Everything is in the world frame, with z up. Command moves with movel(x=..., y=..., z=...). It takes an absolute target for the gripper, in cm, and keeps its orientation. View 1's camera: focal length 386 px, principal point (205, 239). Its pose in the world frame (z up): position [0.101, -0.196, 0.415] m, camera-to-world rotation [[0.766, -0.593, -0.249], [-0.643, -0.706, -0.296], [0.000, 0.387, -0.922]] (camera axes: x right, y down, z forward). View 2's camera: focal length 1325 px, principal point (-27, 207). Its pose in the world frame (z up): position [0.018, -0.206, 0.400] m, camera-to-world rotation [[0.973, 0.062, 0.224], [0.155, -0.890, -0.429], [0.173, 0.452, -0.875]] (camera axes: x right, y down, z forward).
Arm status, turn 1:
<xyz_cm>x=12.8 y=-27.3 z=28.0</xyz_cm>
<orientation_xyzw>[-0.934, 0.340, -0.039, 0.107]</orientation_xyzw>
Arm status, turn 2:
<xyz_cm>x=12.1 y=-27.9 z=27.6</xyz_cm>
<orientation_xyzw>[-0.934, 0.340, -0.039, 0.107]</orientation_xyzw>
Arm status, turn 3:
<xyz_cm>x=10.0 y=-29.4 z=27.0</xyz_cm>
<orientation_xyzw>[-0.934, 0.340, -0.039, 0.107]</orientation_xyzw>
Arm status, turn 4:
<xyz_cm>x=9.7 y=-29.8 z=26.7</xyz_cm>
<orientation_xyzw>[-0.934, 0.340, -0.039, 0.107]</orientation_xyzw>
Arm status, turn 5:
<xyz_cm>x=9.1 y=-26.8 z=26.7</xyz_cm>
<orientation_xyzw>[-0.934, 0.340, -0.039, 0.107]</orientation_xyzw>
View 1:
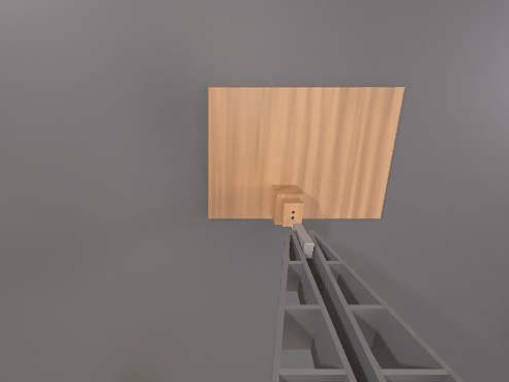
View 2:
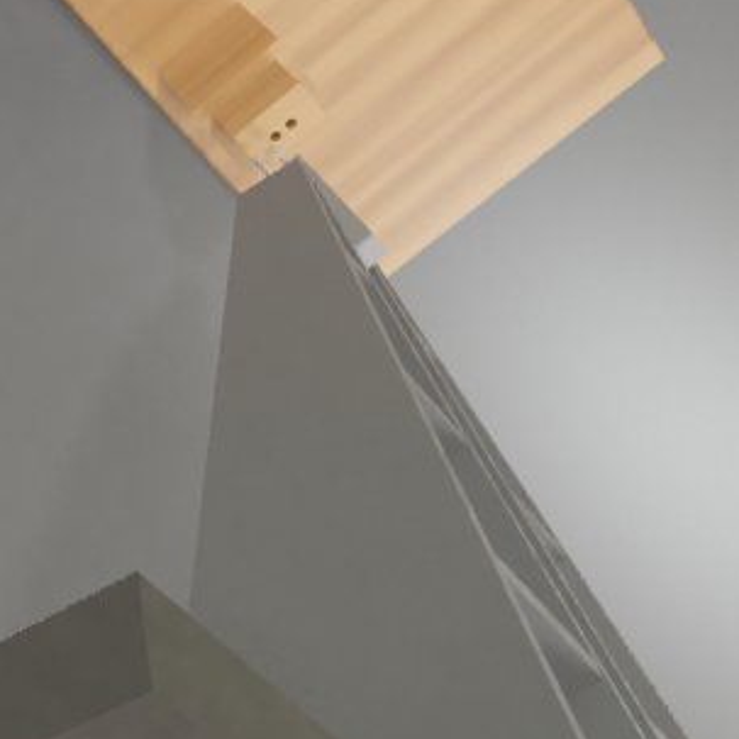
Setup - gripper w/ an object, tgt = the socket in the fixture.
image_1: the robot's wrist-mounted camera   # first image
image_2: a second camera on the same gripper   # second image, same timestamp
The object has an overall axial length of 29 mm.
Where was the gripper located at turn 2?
x=12.1 y=-27.9 z=27.6
